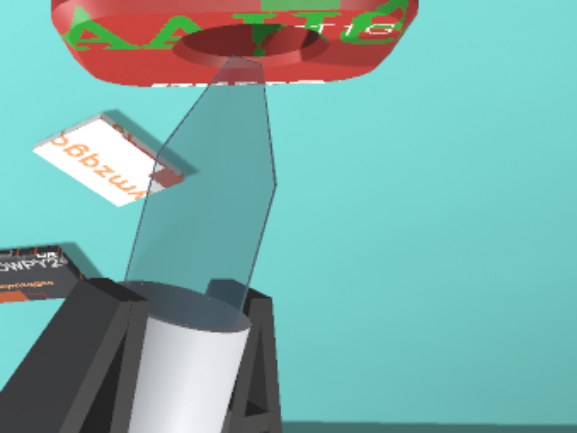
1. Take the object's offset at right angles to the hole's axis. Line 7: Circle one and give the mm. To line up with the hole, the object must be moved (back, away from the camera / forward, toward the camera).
Forward, toward the camera, 2 mm
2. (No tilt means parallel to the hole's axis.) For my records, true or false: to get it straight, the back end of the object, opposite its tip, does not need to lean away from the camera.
True
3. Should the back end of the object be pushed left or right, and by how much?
Right, 17°
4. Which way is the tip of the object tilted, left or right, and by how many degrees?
Right, 17 degrees
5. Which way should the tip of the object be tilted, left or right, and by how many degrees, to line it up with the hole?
Left, 17 degrees
